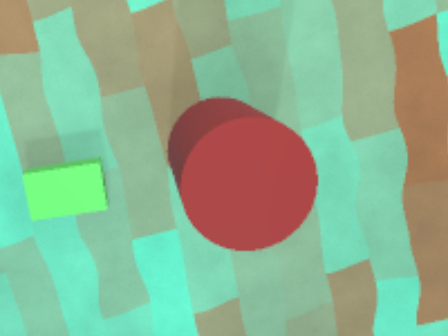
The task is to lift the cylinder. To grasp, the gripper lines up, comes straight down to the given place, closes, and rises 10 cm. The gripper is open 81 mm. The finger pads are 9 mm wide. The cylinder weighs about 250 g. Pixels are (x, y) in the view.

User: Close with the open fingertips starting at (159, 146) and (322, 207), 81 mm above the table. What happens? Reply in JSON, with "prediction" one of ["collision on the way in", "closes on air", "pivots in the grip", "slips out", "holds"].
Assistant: {"prediction": "holds"}
